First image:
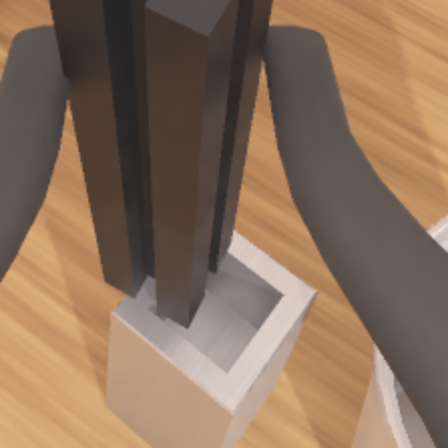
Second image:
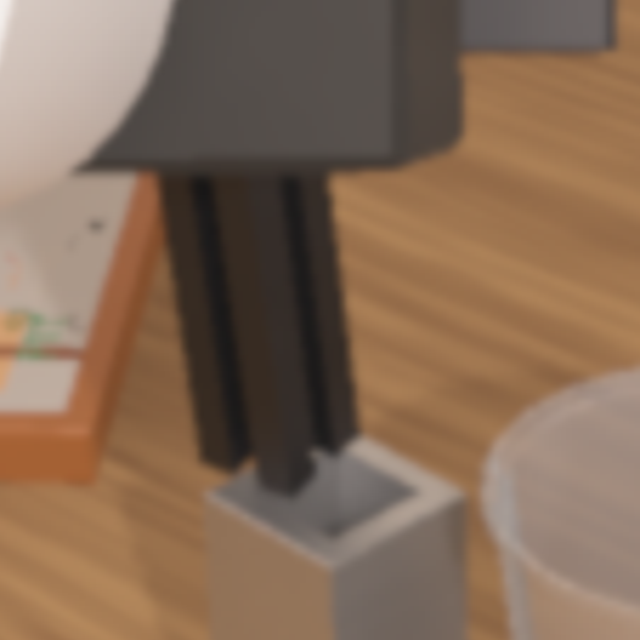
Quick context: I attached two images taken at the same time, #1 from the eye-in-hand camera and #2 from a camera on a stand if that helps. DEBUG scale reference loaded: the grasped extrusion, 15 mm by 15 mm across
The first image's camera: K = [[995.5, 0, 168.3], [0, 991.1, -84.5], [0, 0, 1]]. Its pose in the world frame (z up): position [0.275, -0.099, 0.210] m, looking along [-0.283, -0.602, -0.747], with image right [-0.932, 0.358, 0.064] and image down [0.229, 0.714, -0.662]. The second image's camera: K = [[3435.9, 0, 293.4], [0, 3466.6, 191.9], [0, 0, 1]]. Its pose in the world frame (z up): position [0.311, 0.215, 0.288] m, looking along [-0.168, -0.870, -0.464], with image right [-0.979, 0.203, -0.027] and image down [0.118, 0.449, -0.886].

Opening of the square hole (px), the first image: [216, 301]
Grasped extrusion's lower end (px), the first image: [168, 262]
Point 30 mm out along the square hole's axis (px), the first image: [238, 220]
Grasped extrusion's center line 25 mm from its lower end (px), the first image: [168, 212]
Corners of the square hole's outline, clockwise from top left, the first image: [206, 235], [284, 294], [227, 374], [147, 308]
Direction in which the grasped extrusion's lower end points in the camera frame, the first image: [0.00, 0.57, 0.82]
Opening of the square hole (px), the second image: [335, 491]
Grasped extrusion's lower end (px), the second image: [280, 449]
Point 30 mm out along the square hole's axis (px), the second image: [330, 284]
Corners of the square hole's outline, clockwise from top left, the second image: [248, 491], [338, 445], [422, 491], [332, 540]
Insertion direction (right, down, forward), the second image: [0.03, 0.89, 0.46]
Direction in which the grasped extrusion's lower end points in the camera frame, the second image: [0.11, 0.83, 0.55]
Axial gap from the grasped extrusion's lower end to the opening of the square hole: 2.6 mm
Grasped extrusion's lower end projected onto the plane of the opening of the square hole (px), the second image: [281, 466]
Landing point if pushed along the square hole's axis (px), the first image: [167, 269]
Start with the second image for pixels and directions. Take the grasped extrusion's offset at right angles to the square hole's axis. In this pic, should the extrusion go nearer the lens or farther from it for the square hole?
Nearer
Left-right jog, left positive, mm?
-6.8 mm
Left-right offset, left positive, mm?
6.8 mm
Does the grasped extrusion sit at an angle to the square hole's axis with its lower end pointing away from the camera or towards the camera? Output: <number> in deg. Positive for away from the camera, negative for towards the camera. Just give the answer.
6
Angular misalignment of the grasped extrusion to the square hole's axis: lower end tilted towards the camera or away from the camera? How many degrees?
6° away
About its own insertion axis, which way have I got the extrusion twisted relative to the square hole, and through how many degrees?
Counterclockwise, through 10 degrees.
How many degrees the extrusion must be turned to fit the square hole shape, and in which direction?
10° clockwise
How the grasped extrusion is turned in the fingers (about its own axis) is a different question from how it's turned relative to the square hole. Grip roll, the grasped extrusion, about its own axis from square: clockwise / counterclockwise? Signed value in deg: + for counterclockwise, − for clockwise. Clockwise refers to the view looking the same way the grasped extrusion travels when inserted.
-29
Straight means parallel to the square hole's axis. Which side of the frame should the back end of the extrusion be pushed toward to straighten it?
Right
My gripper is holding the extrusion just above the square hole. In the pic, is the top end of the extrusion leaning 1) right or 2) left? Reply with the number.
2
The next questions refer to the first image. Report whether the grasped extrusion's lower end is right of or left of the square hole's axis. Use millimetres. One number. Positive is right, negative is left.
-8.7
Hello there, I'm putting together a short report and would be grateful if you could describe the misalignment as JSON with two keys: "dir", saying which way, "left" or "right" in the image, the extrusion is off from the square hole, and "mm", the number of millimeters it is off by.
{"dir": "left", "mm": 8.7}
